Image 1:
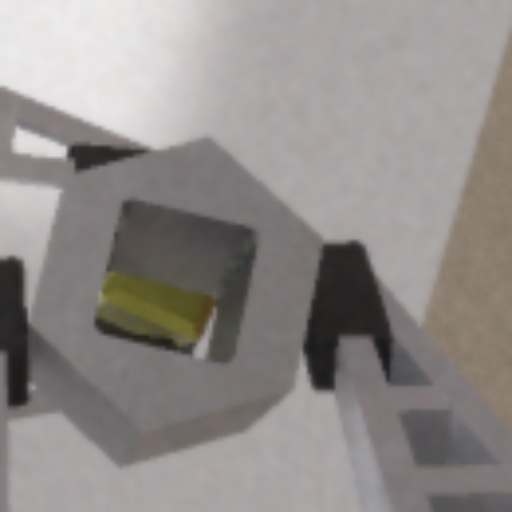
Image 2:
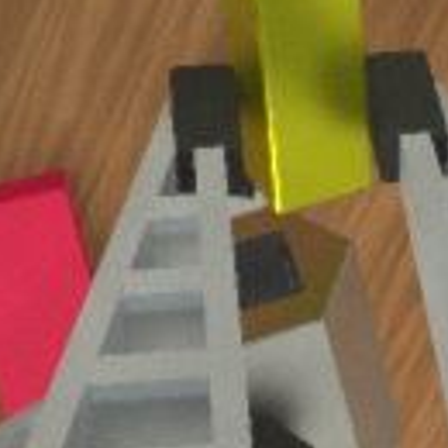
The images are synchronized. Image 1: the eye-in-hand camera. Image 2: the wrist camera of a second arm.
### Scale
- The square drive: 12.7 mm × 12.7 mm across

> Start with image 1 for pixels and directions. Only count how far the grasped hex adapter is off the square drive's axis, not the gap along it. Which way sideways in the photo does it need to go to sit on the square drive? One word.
right

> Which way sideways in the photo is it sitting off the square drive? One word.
left

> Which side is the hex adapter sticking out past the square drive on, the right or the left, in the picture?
left

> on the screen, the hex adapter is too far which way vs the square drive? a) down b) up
a

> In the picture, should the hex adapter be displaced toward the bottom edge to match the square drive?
No

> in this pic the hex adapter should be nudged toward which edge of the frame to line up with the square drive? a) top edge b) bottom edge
a

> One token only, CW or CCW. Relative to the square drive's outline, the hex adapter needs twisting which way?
CW

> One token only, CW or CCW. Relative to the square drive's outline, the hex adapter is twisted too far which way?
CCW

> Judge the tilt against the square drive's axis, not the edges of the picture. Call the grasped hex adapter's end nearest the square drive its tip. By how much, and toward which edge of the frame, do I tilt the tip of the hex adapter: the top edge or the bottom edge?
8° toward the top edge
